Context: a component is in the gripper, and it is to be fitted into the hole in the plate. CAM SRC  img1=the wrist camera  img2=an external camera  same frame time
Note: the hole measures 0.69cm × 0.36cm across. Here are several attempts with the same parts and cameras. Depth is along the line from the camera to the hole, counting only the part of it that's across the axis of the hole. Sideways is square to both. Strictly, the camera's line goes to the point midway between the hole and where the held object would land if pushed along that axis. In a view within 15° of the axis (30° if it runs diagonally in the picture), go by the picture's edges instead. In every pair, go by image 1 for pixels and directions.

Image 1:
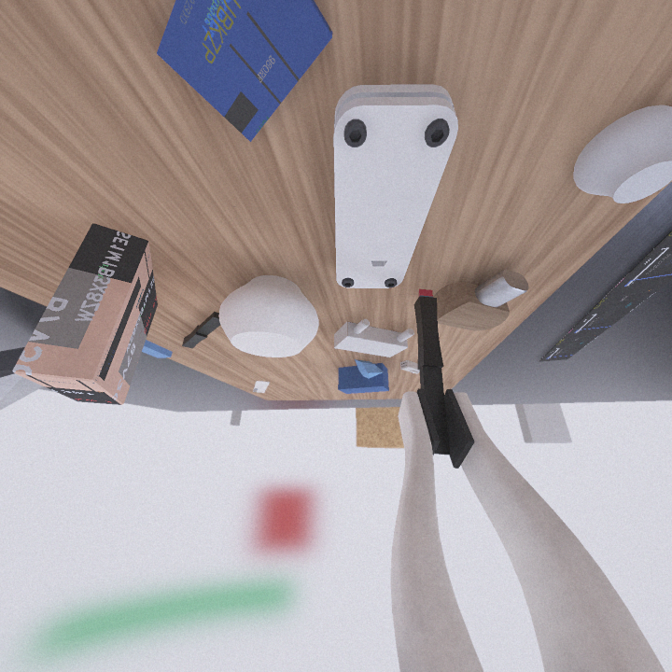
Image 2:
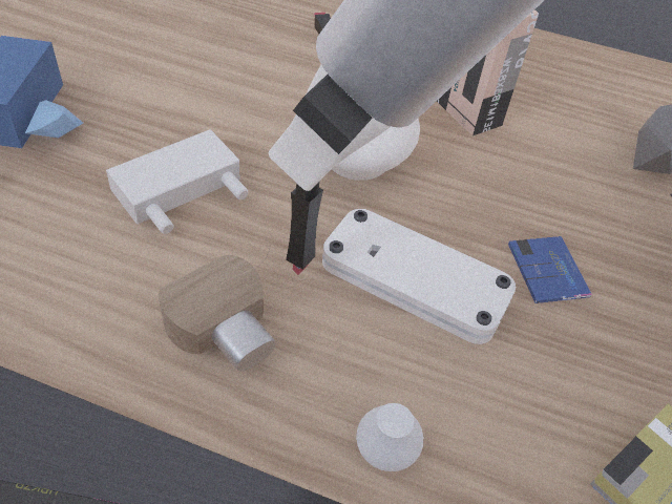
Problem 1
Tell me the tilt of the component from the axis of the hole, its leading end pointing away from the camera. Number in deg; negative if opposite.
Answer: +1
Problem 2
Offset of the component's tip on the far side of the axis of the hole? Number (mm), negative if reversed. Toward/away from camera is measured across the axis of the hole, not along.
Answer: +25
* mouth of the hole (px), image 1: (378, 263)
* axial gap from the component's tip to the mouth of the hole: 1 mm

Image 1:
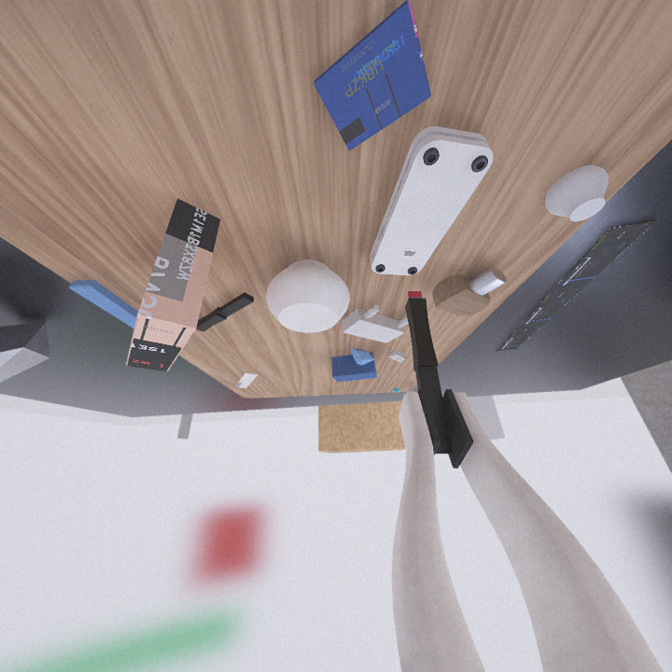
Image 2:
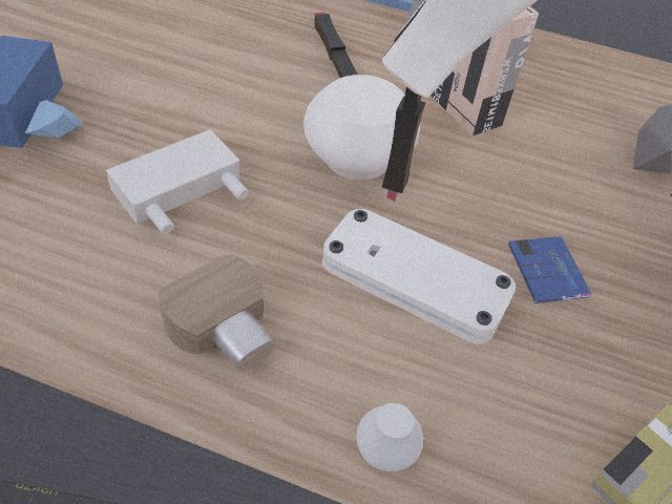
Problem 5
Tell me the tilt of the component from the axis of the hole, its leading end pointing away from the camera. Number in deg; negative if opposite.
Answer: +1
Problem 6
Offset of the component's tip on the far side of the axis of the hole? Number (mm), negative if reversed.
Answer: -4
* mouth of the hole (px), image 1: (409, 253)
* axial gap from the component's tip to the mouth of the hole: 29 mm

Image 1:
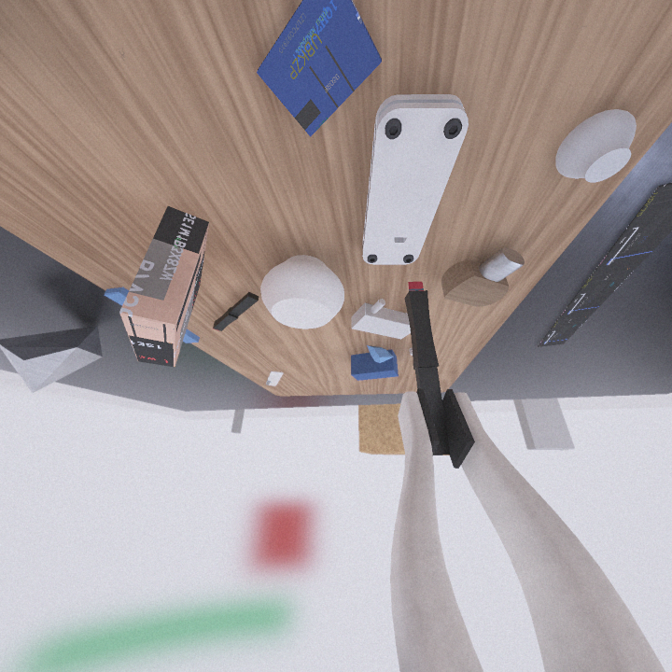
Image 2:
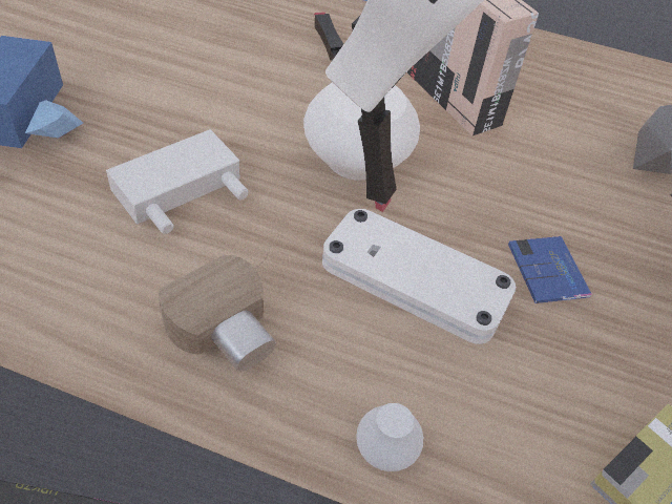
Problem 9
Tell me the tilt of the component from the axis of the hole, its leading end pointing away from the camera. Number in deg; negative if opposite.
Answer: -11
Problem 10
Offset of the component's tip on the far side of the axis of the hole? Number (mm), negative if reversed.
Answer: -1
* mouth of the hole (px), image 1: (400, 240)
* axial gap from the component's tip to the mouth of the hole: 29 mm

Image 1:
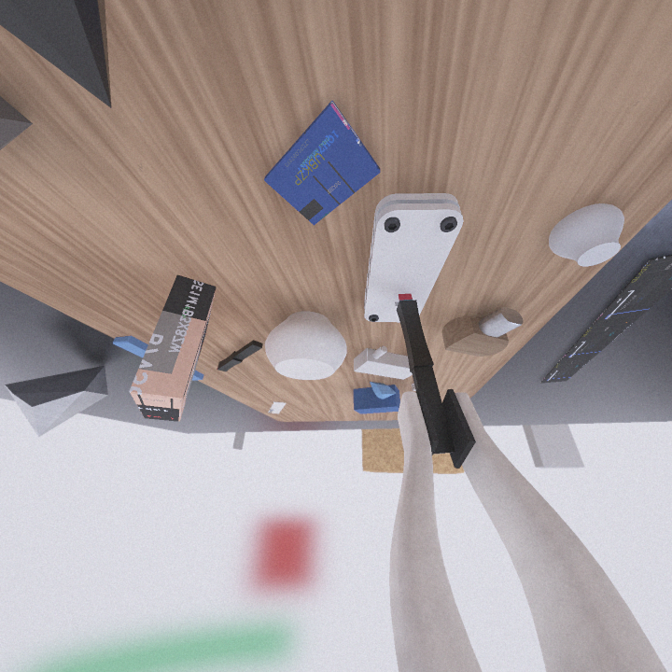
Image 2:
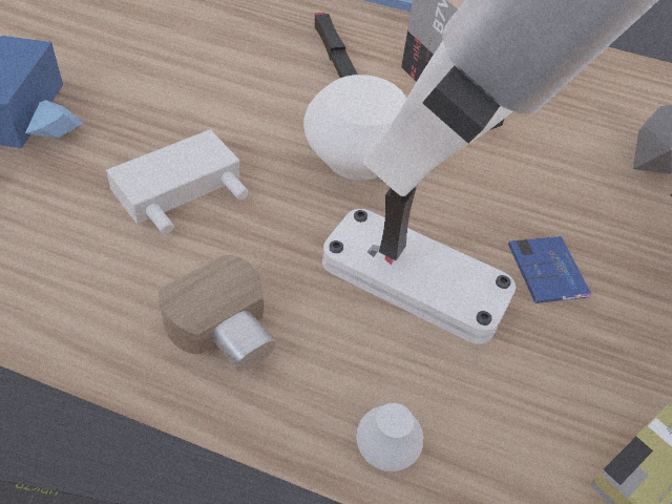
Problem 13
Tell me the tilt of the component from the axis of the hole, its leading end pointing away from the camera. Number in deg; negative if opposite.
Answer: -2
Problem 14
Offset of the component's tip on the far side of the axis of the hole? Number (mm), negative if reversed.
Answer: -8
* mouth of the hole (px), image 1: (400, 304)
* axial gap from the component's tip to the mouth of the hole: 0 mm
